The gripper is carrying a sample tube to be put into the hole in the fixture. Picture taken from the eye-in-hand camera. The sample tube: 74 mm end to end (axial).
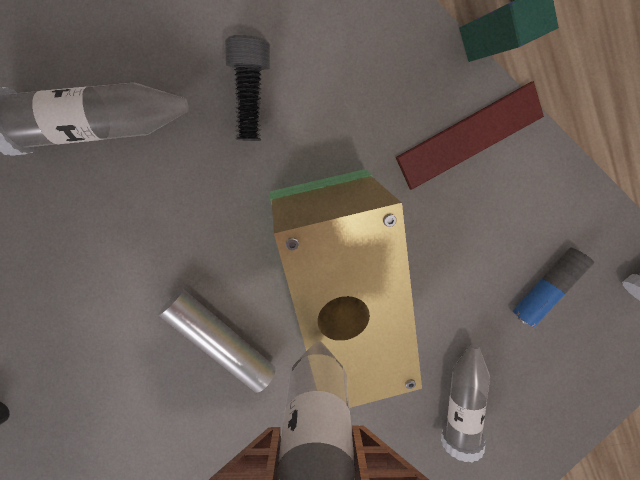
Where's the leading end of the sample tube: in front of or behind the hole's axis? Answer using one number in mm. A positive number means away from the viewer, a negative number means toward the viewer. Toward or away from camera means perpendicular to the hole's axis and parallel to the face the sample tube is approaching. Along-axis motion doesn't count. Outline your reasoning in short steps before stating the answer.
Tip at (318, 346), hole at (343, 319)
Gap along the axis ≈ 3.7 mm
Pushed straight in, it lands at (317, 340)
Its miss has a component of 13.8 px away from the viewer
Scale that way ≈ 1.92 px/mm
Offset = 13.8 / 1.92 = 7.2 mm
Answer: 7.2
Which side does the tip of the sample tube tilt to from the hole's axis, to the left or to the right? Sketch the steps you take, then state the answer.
Tip at (318, 346)
50 mm back along its center line: (316, 455)
If it were straight, that would be at (342, 462)
The difference has a component of 22.7 px to the left
At about 3.54 px/mm, that's 22.7 / 3.54 = 6.4 mm
Its rear end leans asin(6.4 / 50) = 7° that way, so its tip points to the right
Answer: Right
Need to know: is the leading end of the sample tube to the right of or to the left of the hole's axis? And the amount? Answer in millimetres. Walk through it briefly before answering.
Tip at (318, 346), hole at (343, 319)
Gap along the axis ≈ 3.7 mm
Pushed straight in, it lands at (317, 340)
Its miss has a component of 31.4 px to the left
Scale that way ≈ 2.39 px/mm
Offset = 31.4 / 2.39 = 13.1 mm
Answer: Left, 13.1 mm
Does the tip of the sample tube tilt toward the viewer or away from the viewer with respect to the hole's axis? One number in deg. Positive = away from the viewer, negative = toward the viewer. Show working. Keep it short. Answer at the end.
Tip at (318, 346)
50 mm back along its center line: (316, 455)
If it were straight, that would be at (342, 462)
The difference has a component of 12.1 px toward the viewer
At about 2.34 px/mm, that's 12.1 / 2.34 = 5.2 mm
Its rear end leans asin(5.2 / 50) = 6° that way, so its tip points away from the viewer
Answer: 6
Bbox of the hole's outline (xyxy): [317, 296, 369, 340]
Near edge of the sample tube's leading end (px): (317, 341)
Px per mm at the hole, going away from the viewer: 2.0
